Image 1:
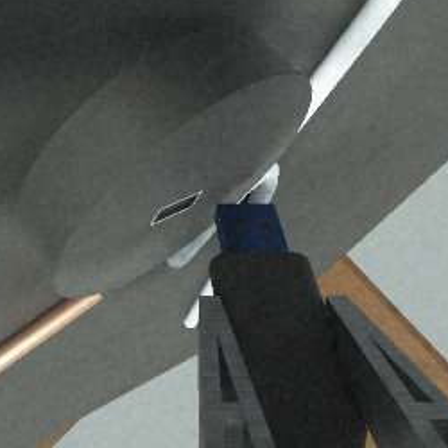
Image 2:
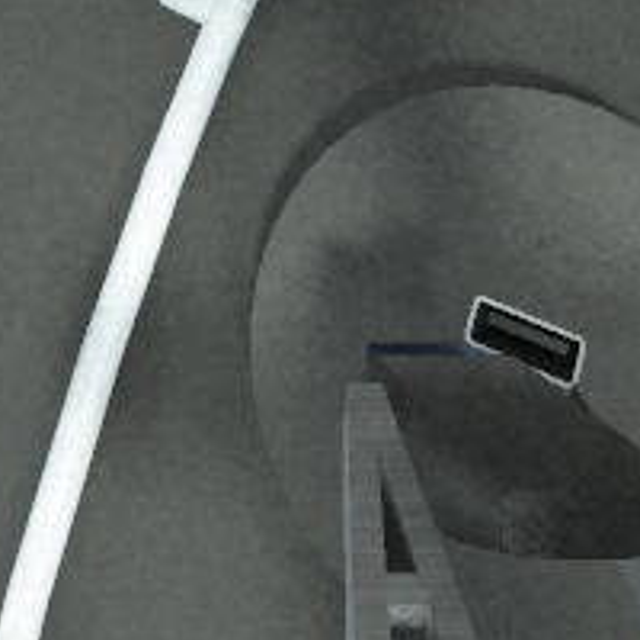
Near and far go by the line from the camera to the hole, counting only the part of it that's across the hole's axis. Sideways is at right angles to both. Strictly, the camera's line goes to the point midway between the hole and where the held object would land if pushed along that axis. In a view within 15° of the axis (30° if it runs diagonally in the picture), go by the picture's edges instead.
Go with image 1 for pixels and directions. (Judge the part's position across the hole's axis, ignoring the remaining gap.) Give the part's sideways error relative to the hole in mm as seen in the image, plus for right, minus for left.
+10.6 mm

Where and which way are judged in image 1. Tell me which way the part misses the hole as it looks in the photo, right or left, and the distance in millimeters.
Right, 10.6 millimeters

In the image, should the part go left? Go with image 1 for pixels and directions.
Yes

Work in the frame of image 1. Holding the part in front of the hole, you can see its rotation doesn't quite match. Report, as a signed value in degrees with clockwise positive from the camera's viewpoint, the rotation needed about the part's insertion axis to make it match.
+19.4 degrees

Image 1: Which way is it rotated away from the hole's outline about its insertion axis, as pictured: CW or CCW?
CCW

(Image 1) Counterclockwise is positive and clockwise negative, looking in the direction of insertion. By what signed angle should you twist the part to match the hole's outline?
-19.4°

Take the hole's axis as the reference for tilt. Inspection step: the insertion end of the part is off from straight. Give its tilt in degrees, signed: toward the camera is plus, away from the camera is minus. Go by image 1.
-25.3°

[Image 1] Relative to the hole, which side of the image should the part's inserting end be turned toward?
Left

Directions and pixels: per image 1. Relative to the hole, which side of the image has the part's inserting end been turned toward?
Right

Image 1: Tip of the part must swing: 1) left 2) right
1
